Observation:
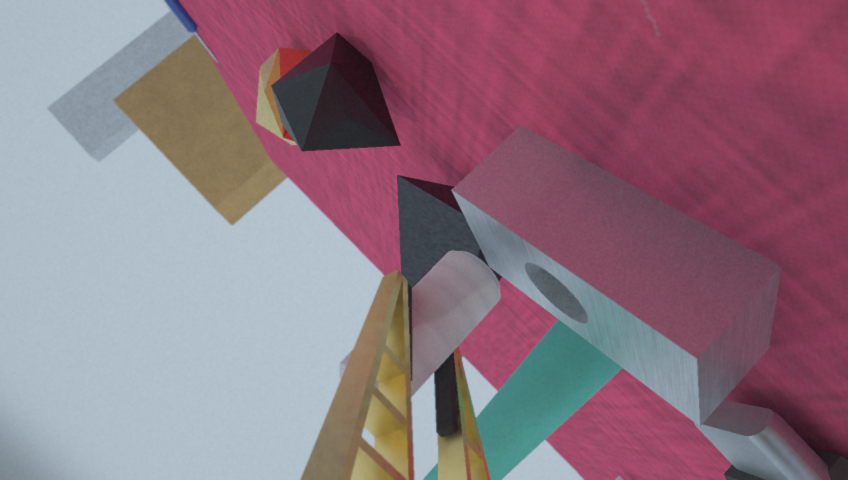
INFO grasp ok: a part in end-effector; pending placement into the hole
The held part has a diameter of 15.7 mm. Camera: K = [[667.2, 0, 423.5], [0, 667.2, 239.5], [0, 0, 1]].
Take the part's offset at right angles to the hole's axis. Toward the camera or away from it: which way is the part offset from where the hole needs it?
Away
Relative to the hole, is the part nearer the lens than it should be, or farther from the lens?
Farther
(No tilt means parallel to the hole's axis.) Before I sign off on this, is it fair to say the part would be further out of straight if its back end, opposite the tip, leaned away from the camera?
No
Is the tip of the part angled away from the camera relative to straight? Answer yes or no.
yes
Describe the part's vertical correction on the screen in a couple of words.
Move it down
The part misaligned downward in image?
No
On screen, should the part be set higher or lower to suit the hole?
lower
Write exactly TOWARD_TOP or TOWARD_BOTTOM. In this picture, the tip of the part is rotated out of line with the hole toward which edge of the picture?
TOWARD_TOP
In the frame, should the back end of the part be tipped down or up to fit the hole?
up
